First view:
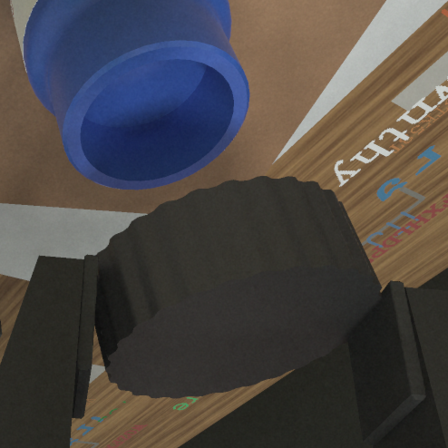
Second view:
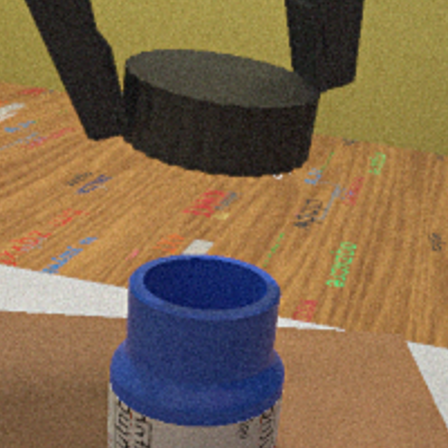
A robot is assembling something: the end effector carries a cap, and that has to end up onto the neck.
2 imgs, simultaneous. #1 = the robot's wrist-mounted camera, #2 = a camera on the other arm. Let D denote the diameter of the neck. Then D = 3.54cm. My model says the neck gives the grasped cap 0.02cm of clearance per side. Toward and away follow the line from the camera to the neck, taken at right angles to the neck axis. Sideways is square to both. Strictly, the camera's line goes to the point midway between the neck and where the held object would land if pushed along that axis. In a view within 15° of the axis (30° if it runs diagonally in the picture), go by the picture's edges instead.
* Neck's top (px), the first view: (157, 125)
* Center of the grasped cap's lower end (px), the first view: (213, 260)
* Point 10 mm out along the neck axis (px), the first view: (171, 163)
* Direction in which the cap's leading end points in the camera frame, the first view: [-0.19, -0.86, 0.48]
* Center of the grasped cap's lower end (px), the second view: (216, 140)
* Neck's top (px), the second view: (206, 282)
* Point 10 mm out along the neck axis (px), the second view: (209, 242)
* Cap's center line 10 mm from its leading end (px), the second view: (222, 96)
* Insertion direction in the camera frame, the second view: [-0.13, 0.91, 0.38]
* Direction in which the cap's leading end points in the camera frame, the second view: [-0.18, 0.87, 0.45]
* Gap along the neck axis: 33.4 mm
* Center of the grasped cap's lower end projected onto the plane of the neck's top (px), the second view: (205, 279)
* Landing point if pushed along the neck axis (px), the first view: (159, 118)
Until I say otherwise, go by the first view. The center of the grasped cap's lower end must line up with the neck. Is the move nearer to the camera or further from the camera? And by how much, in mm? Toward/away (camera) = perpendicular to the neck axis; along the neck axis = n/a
1.4 mm further
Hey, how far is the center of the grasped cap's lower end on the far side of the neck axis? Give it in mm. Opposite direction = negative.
-1.4
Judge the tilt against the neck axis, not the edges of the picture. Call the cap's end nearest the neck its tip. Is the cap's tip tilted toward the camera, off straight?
Yes.
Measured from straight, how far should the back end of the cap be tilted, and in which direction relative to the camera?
5°, toward the camera
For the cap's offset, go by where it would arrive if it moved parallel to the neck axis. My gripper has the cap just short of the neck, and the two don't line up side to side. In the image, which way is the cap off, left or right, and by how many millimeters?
Right, 0.8 mm
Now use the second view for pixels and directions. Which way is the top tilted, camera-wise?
Toward the camera.
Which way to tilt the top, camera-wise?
Away from the camera.
